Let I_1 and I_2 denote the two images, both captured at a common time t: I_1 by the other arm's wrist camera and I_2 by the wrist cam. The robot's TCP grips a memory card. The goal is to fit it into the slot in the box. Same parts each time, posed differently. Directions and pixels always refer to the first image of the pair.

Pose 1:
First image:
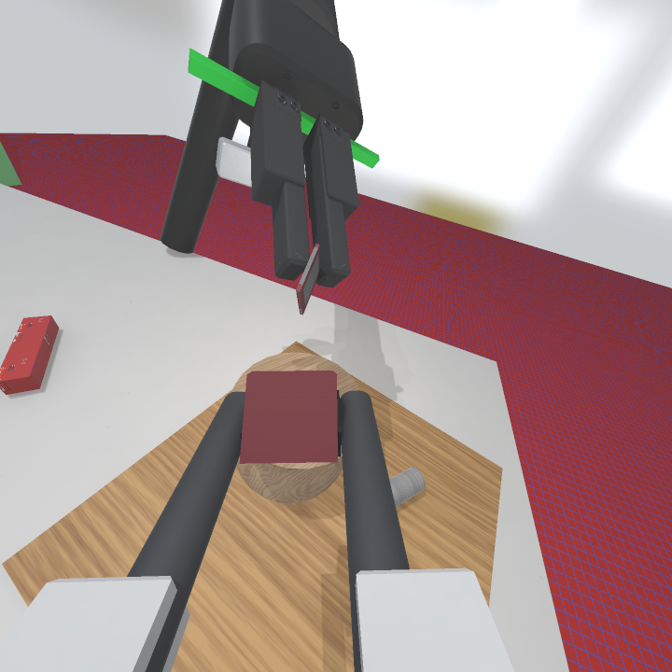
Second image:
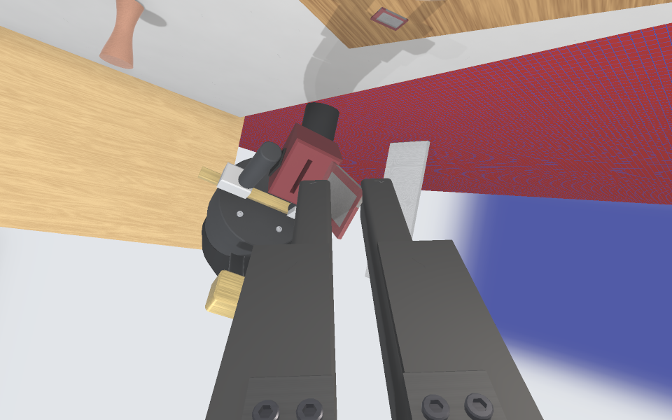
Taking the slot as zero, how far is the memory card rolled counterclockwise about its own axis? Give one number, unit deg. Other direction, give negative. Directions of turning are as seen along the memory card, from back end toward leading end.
0
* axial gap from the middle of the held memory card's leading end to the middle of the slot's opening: 41.9 mm

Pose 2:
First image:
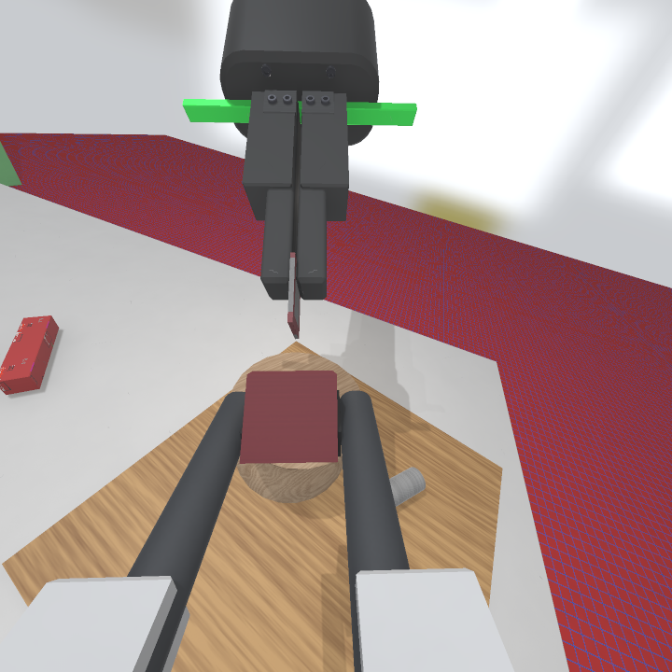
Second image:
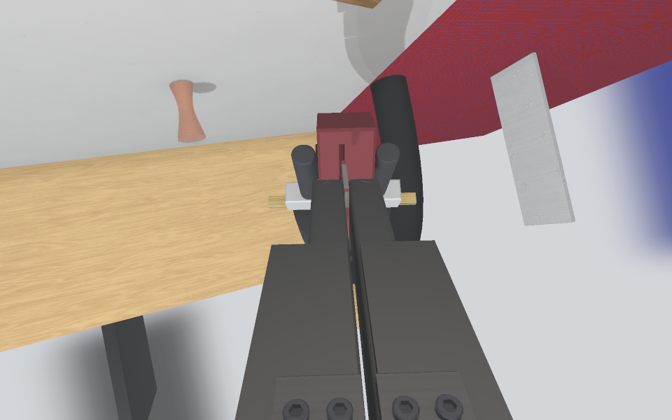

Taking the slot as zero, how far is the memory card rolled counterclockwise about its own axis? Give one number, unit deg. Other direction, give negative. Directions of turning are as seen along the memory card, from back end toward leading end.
0
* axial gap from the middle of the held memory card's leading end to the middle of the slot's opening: 20.2 mm

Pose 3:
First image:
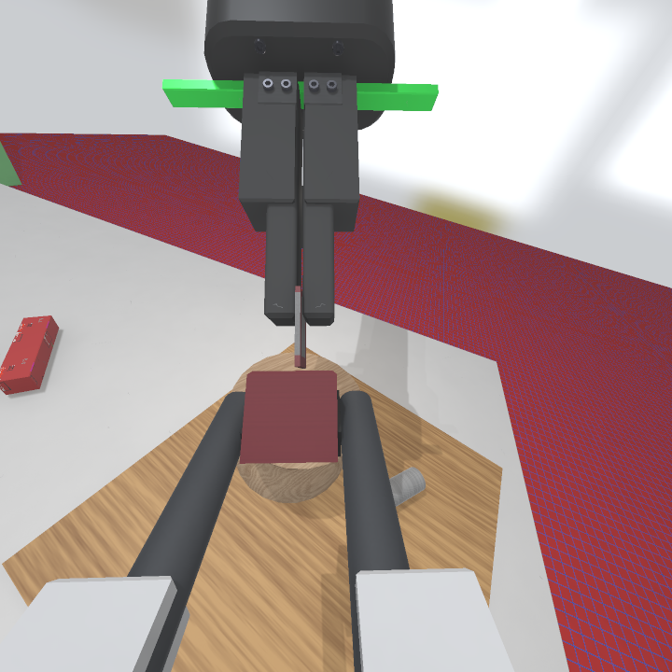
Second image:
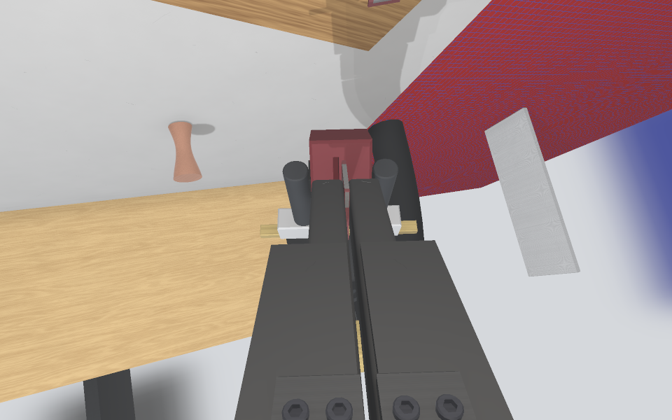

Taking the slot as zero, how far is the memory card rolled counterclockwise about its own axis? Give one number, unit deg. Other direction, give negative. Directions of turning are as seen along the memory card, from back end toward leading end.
-1
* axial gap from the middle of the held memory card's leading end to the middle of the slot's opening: 4.2 mm

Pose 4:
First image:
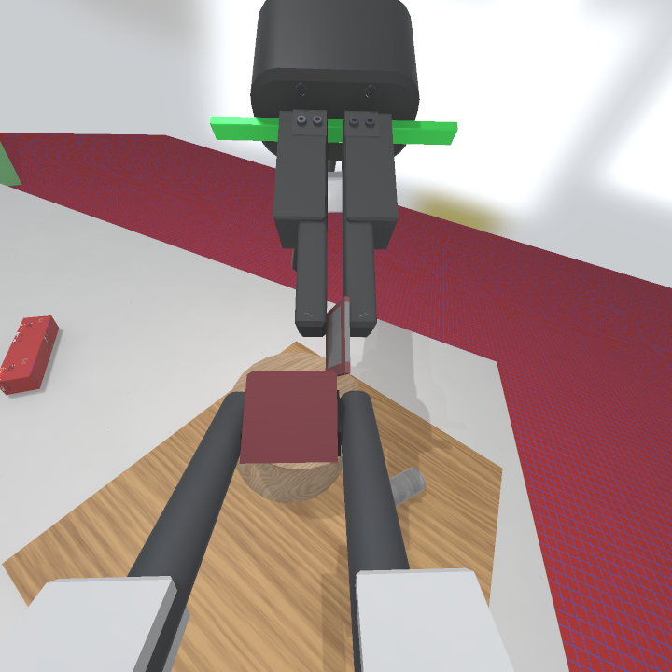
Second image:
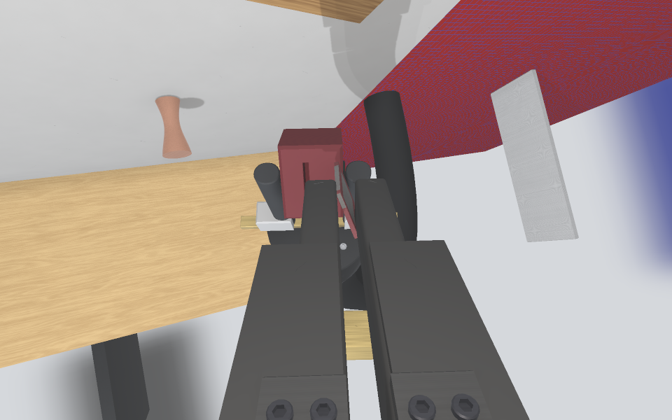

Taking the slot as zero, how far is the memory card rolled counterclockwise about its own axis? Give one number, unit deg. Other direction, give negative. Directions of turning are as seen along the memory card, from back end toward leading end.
19
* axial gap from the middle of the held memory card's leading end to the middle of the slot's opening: 0.6 mm

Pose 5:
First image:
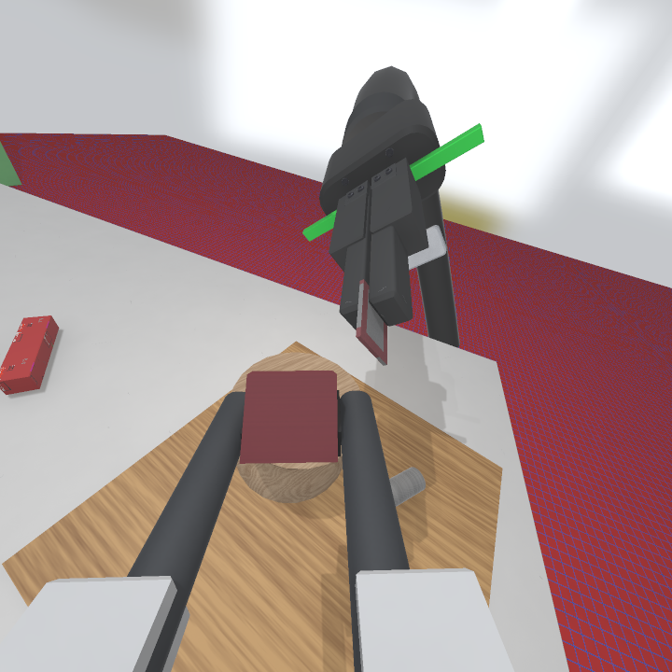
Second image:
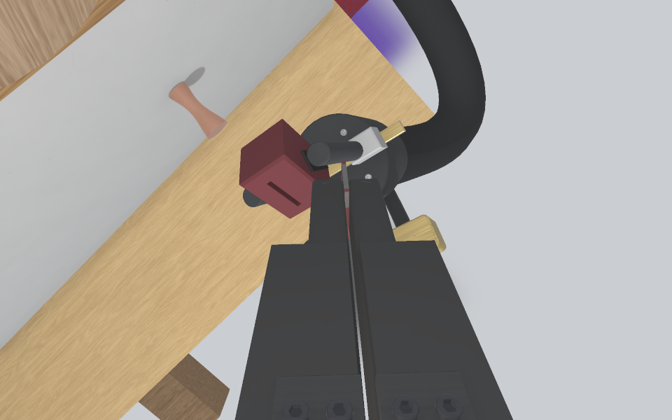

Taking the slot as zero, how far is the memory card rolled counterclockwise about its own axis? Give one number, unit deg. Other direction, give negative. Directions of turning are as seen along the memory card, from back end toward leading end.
-36
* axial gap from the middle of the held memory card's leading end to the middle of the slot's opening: 9.5 mm

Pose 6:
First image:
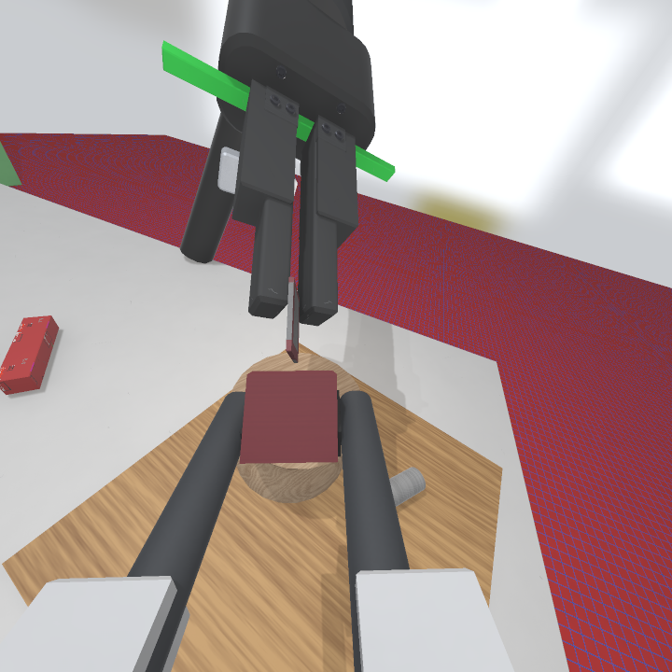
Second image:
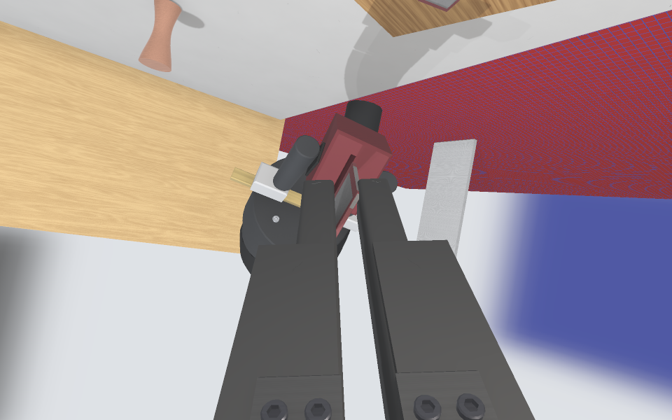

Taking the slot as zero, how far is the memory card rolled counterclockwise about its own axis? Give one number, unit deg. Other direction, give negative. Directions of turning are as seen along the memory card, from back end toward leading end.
0
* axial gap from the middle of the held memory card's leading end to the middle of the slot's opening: 8.5 mm
